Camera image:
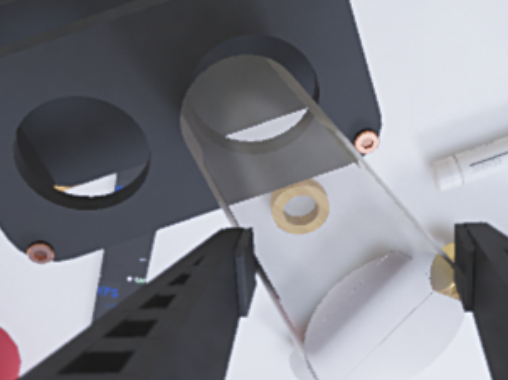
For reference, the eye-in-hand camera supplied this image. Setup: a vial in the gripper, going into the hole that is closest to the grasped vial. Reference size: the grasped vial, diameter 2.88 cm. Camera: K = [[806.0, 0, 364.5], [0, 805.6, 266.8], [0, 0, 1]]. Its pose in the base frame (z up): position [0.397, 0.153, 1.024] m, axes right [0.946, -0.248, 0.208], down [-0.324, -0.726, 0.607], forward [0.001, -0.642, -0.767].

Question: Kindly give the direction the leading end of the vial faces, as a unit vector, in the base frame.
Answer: [-0.20, 0.05, -0.98]

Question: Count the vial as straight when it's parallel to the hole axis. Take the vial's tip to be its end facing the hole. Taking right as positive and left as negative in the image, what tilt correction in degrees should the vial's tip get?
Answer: 11.9°

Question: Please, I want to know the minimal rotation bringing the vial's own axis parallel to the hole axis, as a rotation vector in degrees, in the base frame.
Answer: [-3, -12, 0]

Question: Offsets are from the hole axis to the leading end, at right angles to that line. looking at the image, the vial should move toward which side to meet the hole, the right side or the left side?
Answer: the right side

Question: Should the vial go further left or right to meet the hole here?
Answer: right

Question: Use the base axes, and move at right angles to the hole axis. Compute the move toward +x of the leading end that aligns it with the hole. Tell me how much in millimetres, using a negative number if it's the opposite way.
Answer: 4.0

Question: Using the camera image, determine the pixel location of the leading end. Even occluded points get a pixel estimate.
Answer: (241, 113)

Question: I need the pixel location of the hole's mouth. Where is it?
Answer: (255, 97)

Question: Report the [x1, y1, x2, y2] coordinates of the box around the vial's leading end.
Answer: [185, 59, 294, 163]

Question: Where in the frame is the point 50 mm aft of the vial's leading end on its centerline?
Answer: (321, 228)

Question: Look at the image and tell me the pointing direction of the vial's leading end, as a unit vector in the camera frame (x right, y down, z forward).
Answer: [-0.41, -0.56, 0.72]

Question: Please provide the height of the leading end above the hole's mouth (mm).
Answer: 4.0 mm

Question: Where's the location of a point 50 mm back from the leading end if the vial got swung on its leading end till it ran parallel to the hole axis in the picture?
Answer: (266, 239)

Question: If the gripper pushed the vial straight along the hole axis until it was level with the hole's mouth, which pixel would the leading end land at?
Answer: (240, 105)
